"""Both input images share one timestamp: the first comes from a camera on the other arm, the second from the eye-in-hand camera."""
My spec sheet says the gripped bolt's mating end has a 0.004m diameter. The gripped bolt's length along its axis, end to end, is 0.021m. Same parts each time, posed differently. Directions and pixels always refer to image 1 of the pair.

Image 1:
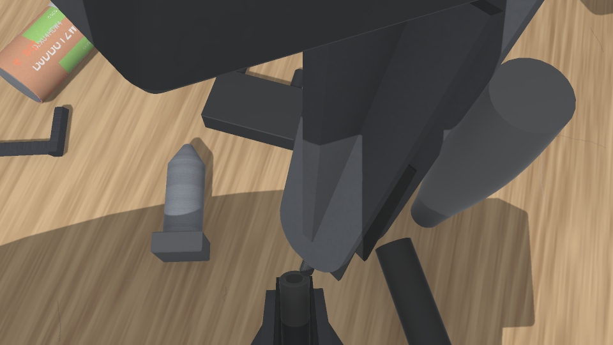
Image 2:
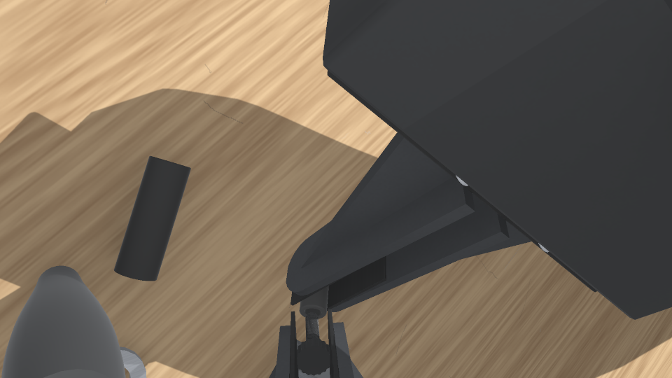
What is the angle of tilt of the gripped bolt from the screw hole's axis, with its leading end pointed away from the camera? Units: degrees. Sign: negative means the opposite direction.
26

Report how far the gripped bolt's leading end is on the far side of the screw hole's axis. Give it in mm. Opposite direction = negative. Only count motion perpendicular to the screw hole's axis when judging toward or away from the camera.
-3.9

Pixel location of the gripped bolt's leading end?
(306, 270)

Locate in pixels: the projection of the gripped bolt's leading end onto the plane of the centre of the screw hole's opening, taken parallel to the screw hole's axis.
(306, 284)

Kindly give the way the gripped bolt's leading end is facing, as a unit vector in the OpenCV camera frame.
[-0.24, 0.69, 0.68]

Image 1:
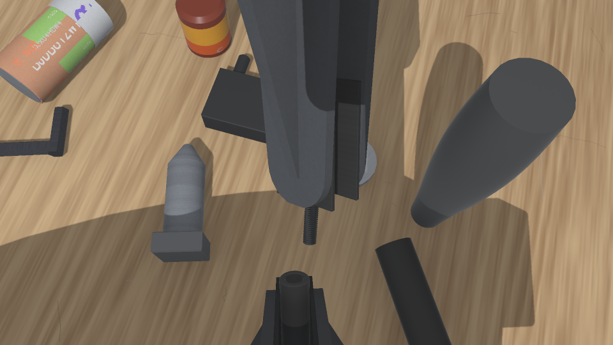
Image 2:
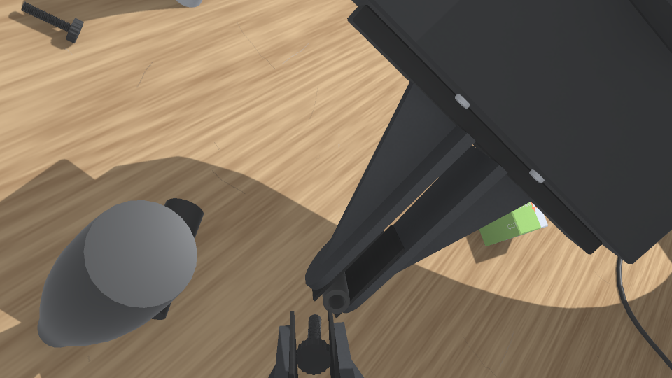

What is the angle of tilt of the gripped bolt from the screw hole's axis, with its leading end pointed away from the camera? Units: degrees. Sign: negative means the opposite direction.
0

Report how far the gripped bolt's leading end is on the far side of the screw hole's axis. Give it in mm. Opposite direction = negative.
5.6

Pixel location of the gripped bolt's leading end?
(309, 242)

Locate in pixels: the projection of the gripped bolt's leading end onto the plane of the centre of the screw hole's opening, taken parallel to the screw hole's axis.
(309, 267)

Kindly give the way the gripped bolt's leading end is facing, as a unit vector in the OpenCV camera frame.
[-0.06, 0.95, 0.32]

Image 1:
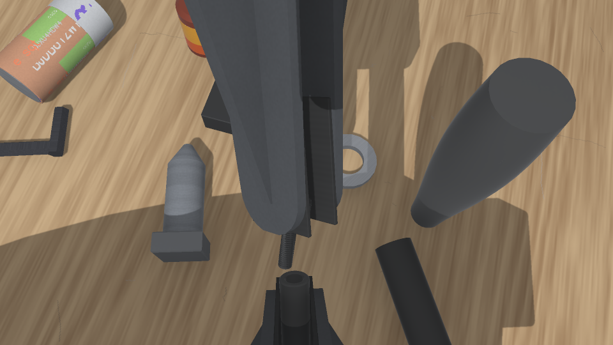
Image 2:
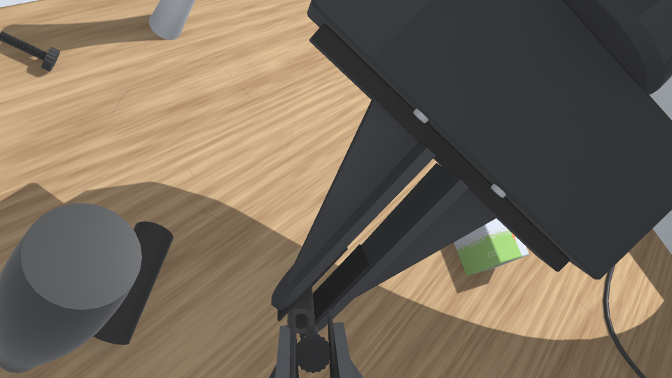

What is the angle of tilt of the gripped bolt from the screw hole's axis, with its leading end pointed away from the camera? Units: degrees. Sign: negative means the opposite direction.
7

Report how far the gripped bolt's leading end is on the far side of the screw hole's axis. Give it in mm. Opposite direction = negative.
-2.0

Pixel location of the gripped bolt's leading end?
(284, 265)

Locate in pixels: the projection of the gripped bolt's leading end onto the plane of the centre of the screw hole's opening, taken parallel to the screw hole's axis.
(285, 281)

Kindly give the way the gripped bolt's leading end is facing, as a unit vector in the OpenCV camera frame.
[-0.13, 0.89, 0.43]
